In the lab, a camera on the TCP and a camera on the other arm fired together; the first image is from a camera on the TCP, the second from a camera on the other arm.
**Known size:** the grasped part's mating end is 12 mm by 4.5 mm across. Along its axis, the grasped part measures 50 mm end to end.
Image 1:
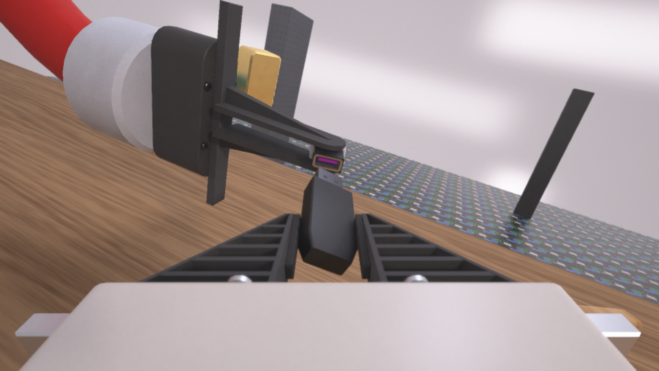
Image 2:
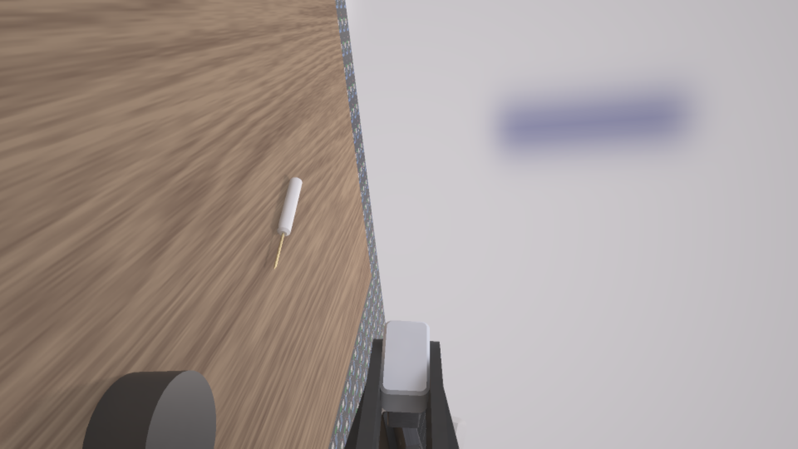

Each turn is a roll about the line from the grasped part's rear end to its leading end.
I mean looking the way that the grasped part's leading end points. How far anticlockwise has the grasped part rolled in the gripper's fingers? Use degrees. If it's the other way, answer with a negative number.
-28

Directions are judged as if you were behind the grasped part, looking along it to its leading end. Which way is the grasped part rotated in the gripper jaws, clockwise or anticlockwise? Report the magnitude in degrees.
28° clockwise

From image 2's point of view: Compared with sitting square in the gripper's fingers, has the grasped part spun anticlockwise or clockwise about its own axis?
Anticlockwise
